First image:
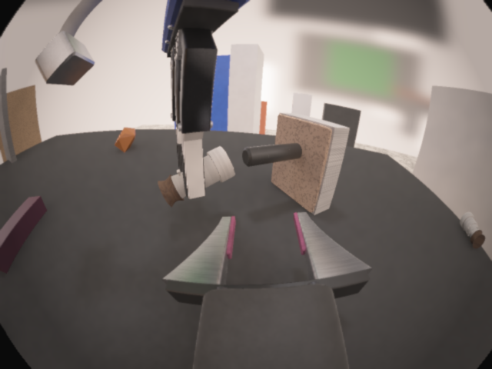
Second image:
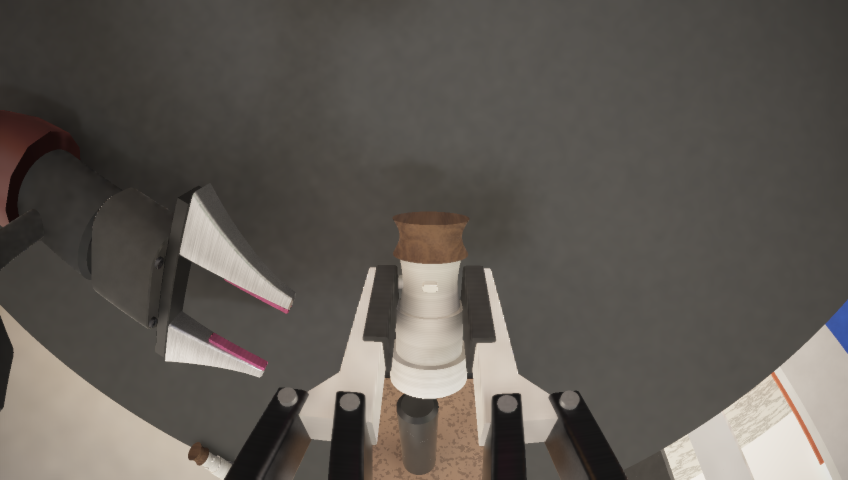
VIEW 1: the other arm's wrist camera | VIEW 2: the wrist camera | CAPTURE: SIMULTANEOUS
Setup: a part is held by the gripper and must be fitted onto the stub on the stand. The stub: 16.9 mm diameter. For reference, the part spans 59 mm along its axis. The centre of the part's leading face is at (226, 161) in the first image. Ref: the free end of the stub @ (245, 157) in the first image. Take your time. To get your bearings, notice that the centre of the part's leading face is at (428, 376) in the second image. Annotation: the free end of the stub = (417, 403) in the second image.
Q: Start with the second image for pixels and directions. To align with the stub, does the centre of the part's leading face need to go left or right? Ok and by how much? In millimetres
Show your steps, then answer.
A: Leading end at (428, 376), stub at (417, 403)
Gap along the axis ≈ 15.4 mm
Pushed straight on, it lands at (428, 398)
Its miss has a component of 10.9 px right
Scale that way ≈ 2.54 px/mm
Offset = 10.9 / 2.54 = 4.3 mm
Answer: 4.3 mm left
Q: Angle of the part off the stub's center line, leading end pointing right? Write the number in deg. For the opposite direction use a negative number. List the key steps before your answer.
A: Leading end at (428, 376)
50 mm back along its center line: (430, 244)
If it were straight, that would be at (429, 269)
The difference has a component of 2.2 px right
At about 3.34 px/mm, that's 2.2 / 3.34 = 0.7 mm
Its tail end leans asin(0.7 / 50) = 1° that way, so its leading end points left
Answer: -1
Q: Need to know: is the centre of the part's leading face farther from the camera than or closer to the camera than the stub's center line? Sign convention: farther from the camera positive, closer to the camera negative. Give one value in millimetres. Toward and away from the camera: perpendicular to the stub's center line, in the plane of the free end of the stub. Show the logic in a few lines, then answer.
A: The second image: leading end at (428, 376), stub at (417, 403)
The first image: leading end at (226, 161), stub at (245, 157)
Let g be the gap along the axis, d the offset away from the second image's camera, and s the offset to the right in the second image
s ≈ 4.3 mm
In the second image it looks 10.3 mm out along the axis: 0.53 g + 0.85 d - 0.02 s = 10.3
In the first image it looks 16.0 mm out along the axis: 0.9 g + 0.15 d + 0.4 s = 16.0
Solving: g = 15.4 mm, d = 2.6 mm
Answer: 2.6
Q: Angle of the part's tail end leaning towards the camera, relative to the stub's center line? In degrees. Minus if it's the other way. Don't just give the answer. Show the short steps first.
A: If it were straight, the part would be seen about 36° from end-on
It's seen about 56° from end-on
Its tail end leans 56 - 36 = 20° farther from the camera, so its leading end points closer to the camera
Answer: -20
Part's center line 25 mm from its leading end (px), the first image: (200, 174)
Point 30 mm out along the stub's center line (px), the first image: (211, 162)
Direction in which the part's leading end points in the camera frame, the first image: [0.84, -0.47, 0.27]
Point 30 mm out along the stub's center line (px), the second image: (416, 357)
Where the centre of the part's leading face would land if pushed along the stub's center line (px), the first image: (243, 158)
